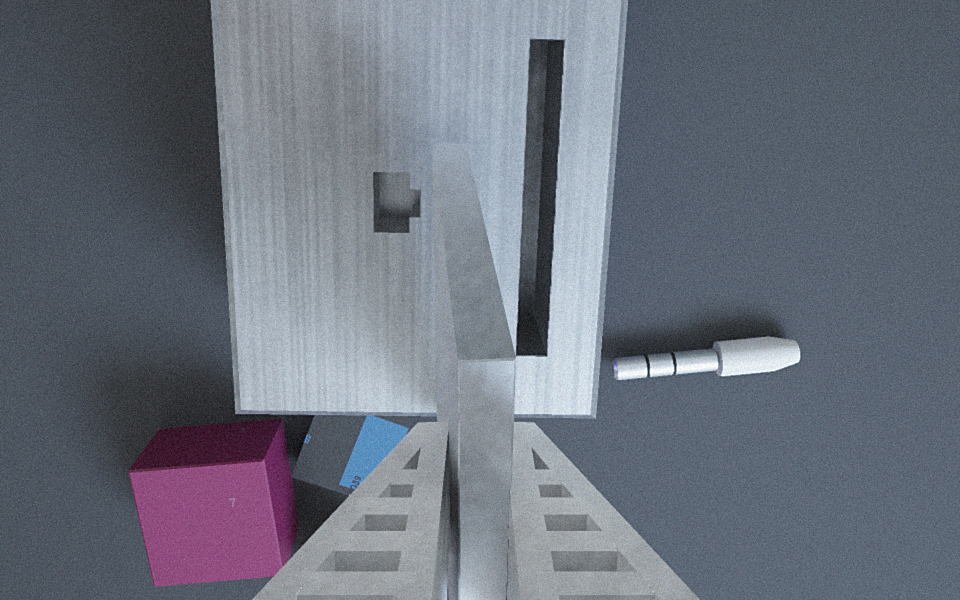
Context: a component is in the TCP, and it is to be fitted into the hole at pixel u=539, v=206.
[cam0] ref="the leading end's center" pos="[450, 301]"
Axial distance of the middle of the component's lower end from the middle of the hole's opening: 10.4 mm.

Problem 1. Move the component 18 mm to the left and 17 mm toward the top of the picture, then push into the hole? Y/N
No. That move goes the wrong way. Swing the component's rear end 3° to the left and 11° toward the top of the picture, pivoting on its leading end. Shift the component 18 mm to the right and 17 mm toward the top of the picture. Then push it straight in.
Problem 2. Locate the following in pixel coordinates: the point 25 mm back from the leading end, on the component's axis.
[458, 371]
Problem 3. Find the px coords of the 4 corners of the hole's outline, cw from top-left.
[530, 38], [564, 39], [546, 356], [515, 355]
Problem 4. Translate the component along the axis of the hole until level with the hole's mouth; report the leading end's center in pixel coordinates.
[450, 287]
